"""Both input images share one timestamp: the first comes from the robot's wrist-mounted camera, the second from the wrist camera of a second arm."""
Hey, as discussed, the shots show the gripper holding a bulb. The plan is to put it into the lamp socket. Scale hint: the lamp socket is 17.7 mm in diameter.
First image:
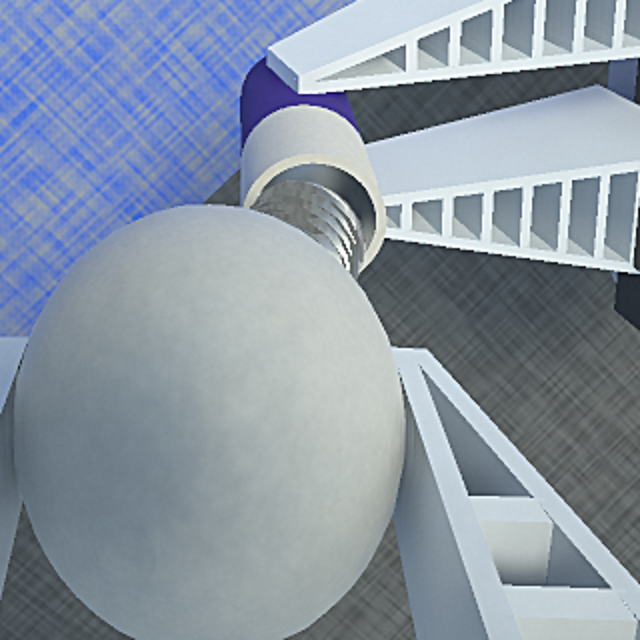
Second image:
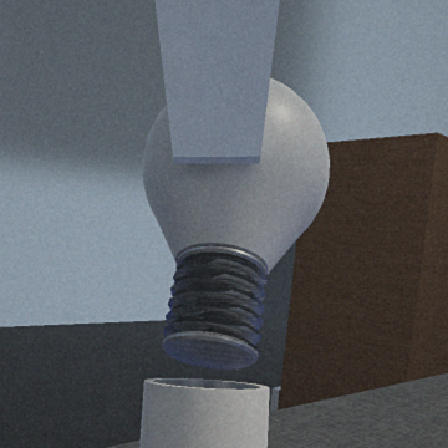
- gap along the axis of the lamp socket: 4.6 mm
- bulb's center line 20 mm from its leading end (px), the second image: (223, 251)
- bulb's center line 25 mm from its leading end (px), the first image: (251, 331)
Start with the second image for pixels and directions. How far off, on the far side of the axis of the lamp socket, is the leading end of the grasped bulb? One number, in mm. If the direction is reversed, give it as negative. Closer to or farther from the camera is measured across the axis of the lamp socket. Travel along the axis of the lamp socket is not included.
1.5
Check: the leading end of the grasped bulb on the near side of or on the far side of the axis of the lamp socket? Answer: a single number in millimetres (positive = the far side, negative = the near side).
1.5
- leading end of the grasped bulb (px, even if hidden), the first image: (305, 237)
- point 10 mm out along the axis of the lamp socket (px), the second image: (209, 322)
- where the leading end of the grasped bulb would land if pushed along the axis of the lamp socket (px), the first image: (303, 219)
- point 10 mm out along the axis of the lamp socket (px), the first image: (320, 260)
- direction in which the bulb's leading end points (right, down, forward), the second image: [-0.14, 0.90, -0.42]
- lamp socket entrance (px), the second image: (206, 383)
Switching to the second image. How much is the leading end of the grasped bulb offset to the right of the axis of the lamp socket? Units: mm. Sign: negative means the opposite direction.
0.2
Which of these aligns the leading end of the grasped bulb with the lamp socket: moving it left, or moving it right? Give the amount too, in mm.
0.2 mm left
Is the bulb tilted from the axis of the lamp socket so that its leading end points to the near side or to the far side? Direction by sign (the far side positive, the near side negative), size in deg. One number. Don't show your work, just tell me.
-18.6
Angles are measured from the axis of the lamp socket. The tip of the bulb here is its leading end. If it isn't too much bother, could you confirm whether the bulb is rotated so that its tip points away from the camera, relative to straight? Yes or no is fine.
No
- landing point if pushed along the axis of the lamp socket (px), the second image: (207, 383)
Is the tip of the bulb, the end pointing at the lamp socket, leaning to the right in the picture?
No
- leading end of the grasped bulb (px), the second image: (209, 355)
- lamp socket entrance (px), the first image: (313, 221)
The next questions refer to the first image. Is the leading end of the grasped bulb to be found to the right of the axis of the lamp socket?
no
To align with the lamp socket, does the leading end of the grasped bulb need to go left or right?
right
